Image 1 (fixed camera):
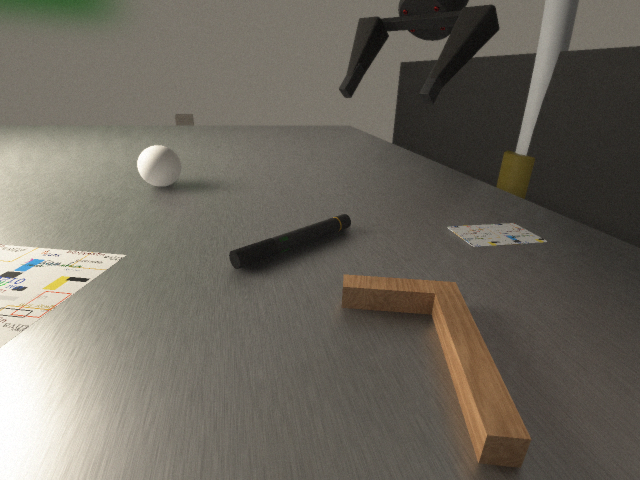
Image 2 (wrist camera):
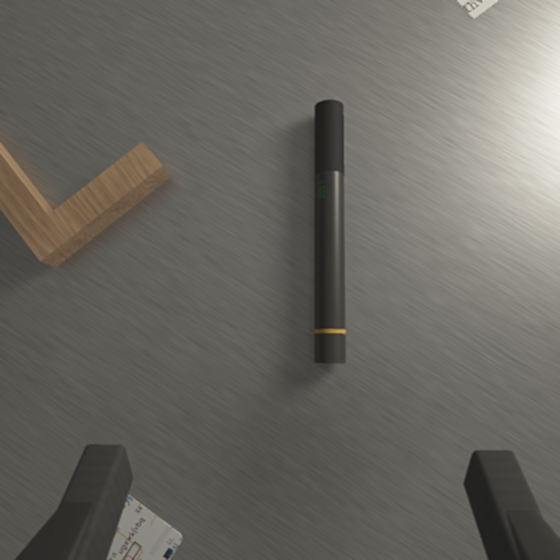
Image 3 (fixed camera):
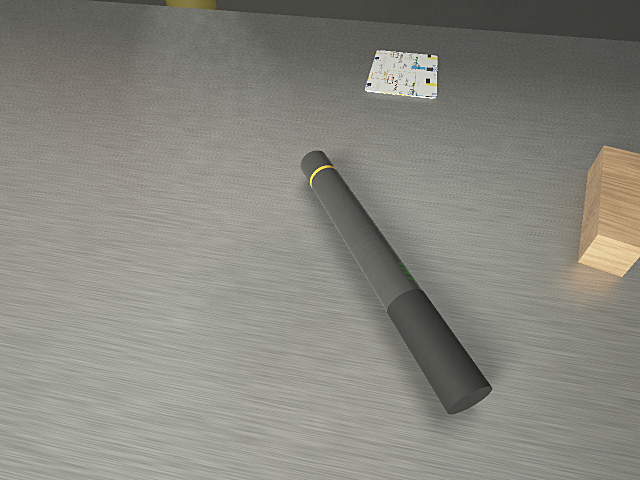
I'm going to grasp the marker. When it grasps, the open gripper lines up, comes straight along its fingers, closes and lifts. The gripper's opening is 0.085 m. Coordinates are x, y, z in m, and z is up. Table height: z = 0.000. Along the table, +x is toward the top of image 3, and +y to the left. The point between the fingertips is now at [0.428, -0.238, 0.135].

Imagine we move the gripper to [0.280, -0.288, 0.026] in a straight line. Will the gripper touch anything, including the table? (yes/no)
no
